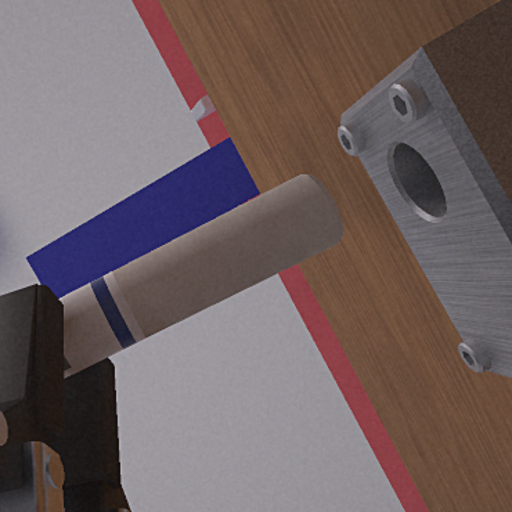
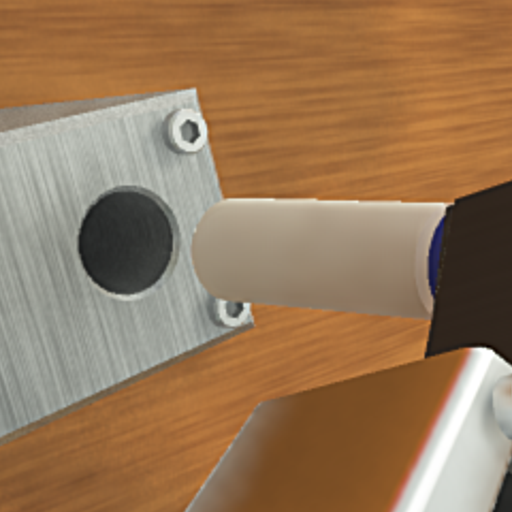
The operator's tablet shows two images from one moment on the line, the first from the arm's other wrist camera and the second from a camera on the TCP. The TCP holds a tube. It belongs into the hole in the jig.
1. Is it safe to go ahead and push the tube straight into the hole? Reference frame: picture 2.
Not yet. Tilt the tube's rear end 3° to the near side, pivoting on its tip. Shift the tube 0.6 mm toward the top of the picture and 4.4 mm to the near side. Then slide it straight in.
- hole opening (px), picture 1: (415, 182)
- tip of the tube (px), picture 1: (323, 207)
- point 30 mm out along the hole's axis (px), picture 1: (253, 269)
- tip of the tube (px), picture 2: (229, 249)
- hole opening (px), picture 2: (130, 243)
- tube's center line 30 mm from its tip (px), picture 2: (403, 259)
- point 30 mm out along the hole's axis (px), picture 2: (279, 245)
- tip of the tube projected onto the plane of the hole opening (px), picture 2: (158, 247)
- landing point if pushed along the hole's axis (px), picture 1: (408, 160)
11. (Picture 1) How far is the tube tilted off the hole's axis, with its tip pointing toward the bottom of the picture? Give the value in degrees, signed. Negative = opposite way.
2
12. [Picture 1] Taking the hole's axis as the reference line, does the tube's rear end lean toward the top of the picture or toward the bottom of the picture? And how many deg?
up, 2°
